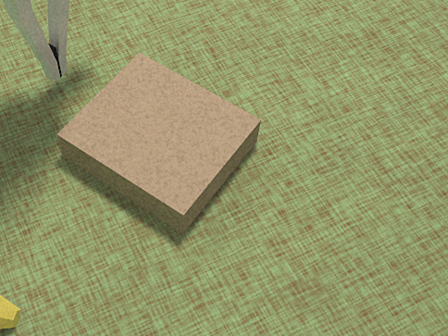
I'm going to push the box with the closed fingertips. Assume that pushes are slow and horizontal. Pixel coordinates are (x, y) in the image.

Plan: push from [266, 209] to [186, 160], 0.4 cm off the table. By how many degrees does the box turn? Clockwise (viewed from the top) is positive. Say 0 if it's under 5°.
0
